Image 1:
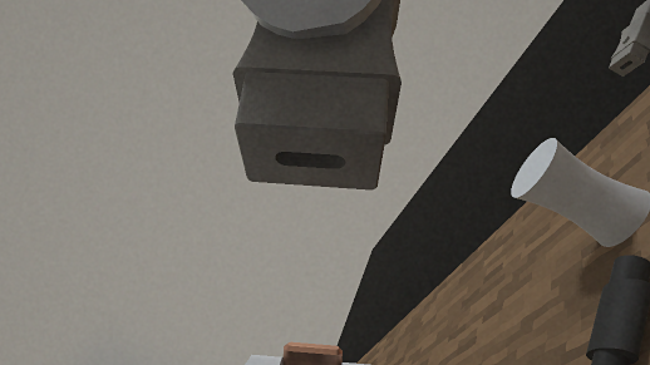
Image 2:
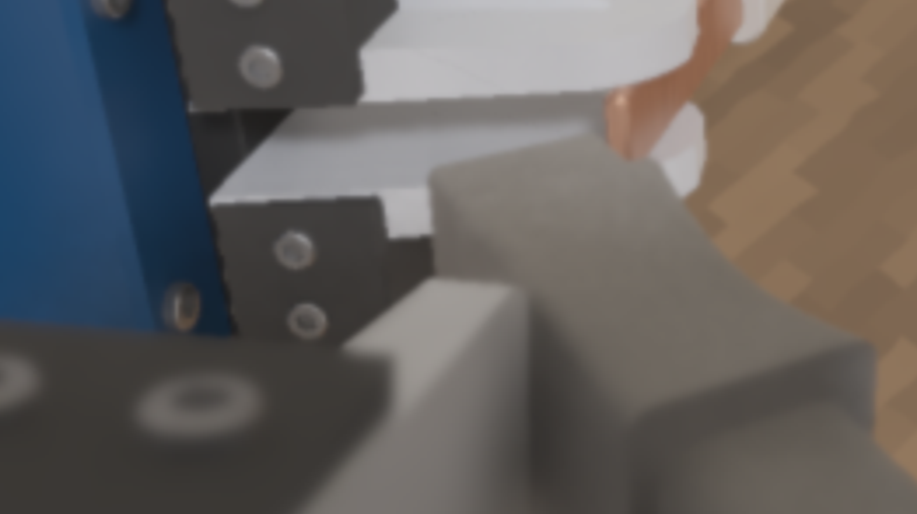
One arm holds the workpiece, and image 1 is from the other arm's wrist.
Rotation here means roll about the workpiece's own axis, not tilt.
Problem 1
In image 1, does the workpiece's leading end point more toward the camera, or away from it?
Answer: toward
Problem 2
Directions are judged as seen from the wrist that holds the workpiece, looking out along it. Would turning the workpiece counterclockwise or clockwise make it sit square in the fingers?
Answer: clockwise
